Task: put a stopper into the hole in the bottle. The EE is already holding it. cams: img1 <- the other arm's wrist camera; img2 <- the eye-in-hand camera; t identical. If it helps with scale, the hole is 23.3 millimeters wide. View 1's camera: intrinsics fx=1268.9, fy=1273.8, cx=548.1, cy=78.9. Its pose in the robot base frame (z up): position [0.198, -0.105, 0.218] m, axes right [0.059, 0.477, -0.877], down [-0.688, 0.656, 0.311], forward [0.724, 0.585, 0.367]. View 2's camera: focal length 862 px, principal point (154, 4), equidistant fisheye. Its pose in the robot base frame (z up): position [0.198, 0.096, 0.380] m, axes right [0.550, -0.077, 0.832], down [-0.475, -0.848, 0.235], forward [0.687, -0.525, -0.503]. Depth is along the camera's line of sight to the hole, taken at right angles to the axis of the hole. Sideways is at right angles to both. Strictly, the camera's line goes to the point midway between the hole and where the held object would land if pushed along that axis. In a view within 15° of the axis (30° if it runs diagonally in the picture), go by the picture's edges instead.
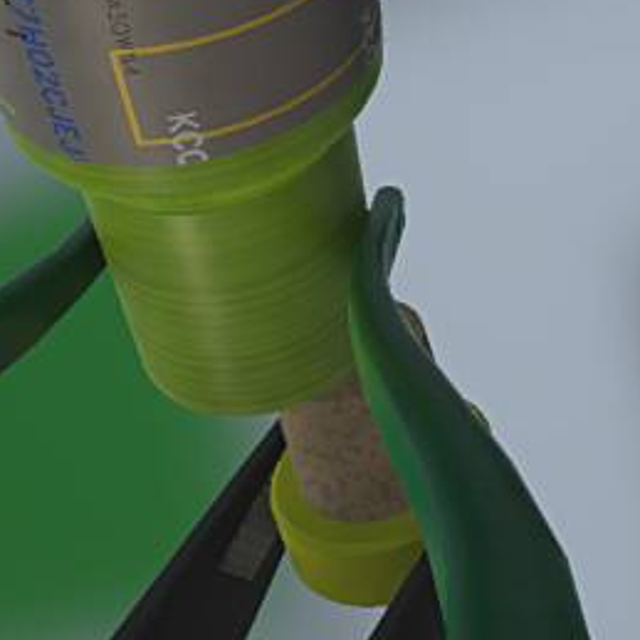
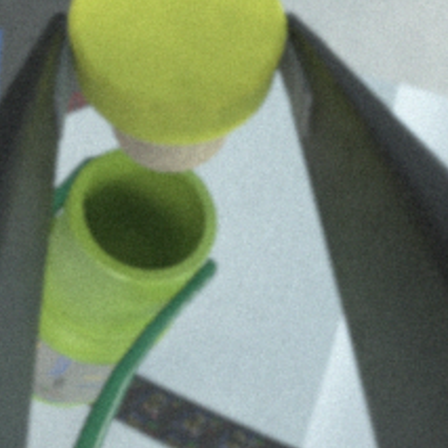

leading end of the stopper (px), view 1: (345, 347)
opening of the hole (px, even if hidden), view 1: (262, 318)
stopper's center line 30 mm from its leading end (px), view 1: (397, 514)
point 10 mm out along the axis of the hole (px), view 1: (276, 373)
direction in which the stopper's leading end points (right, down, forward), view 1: [-0.17, -0.88, -0.45]
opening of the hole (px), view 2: (145, 211)
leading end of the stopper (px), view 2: (170, 117)
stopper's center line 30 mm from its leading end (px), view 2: (177, 19)
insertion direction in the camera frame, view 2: [-0.26, 0.61, 0.75]
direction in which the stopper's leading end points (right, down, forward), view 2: [-0.02, 0.59, 0.81]
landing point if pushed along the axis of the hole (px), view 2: (147, 160)
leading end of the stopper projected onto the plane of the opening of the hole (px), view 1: (329, 263)

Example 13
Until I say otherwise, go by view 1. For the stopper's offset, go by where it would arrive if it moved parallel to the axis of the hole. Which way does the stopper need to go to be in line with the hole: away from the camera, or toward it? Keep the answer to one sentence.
It needs to go toward the camera.

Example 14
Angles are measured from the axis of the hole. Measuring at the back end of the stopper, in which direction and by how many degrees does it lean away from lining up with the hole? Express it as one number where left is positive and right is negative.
-5°

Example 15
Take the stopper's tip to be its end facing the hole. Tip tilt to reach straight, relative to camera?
14° toward the camera.

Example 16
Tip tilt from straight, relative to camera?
14° away from the camera.

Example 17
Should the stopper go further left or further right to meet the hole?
left

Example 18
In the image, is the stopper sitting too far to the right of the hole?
Yes

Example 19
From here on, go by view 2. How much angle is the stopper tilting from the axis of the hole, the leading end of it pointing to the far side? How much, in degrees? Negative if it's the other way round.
10

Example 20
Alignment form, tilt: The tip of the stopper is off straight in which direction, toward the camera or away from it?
The tip is off straight by 10° away from the camera.
